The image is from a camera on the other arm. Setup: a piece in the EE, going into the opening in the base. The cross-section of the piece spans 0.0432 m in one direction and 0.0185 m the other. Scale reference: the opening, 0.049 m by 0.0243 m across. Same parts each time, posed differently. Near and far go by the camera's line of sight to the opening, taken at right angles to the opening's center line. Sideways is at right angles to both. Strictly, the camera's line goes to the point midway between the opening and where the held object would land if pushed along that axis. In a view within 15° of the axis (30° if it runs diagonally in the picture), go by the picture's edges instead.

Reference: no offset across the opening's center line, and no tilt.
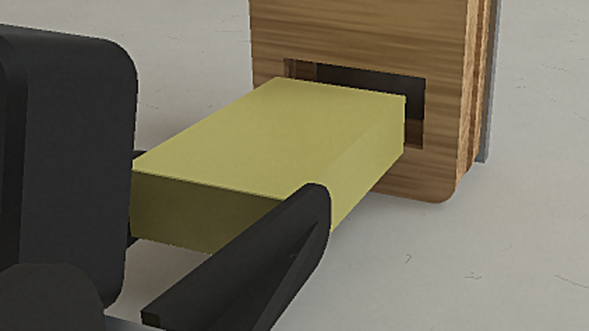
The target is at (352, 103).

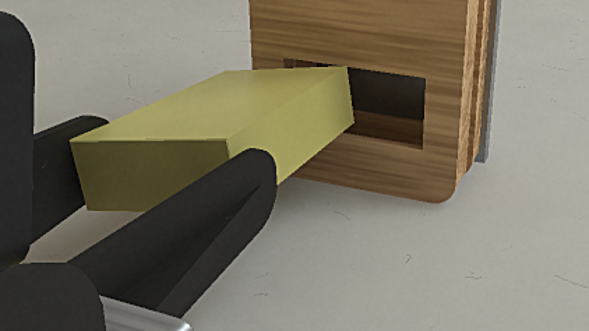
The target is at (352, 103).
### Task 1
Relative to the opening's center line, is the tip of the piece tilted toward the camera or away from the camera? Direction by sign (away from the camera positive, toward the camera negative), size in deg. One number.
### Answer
4
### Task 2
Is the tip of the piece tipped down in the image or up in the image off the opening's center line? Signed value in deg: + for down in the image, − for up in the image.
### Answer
1
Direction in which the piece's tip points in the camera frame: [0.27, -0.33, 0.91]

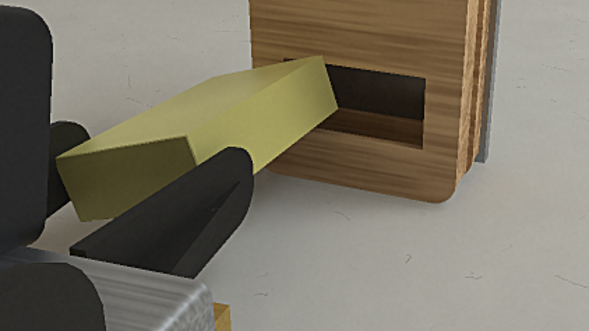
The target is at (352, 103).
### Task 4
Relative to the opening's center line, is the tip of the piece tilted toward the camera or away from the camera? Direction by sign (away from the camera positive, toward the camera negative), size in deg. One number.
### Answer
0
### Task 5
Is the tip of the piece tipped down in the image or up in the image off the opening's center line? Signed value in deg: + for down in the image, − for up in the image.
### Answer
0
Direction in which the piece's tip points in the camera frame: [0.30, -0.37, 0.88]

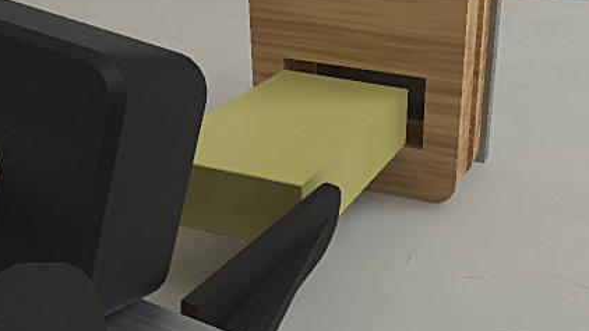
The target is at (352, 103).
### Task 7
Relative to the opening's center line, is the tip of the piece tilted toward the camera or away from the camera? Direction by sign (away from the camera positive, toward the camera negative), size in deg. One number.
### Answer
0
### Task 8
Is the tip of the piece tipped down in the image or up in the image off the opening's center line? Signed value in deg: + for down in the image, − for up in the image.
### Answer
0
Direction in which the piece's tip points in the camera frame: [0.30, -0.37, 0.88]

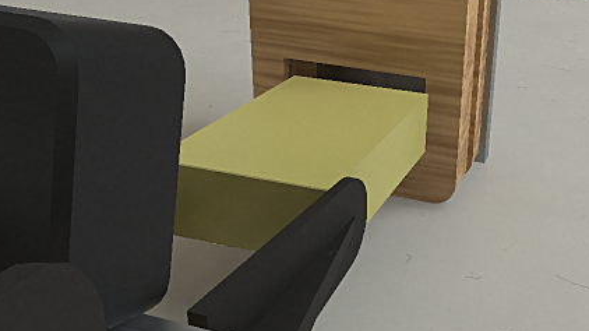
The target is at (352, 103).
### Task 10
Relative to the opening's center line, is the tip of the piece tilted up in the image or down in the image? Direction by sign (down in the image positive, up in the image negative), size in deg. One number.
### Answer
2
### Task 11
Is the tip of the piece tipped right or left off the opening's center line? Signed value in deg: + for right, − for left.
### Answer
-2
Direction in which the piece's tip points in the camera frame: [0.27, -0.35, 0.90]

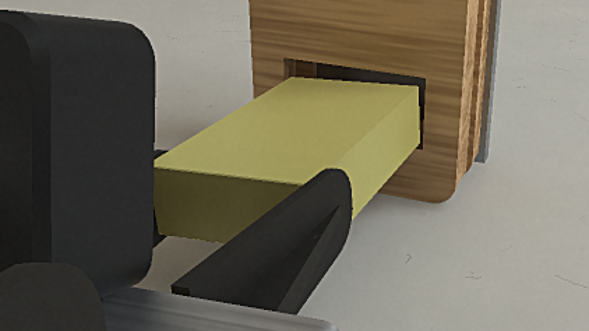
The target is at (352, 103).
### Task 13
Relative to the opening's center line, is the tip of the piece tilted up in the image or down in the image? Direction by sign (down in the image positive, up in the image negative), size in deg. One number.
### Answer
0
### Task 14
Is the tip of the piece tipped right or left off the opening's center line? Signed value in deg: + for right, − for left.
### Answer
0
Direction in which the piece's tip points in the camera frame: [0.30, -0.37, 0.88]

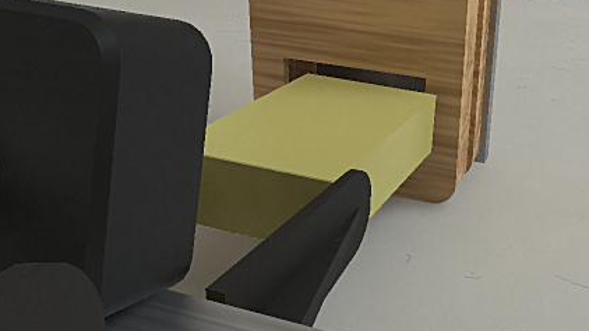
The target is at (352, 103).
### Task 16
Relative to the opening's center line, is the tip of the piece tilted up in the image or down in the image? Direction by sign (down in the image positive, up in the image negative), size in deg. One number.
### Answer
3
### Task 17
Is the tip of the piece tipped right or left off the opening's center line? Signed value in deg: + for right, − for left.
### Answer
0
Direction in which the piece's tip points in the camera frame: [0.30, -0.33, 0.89]
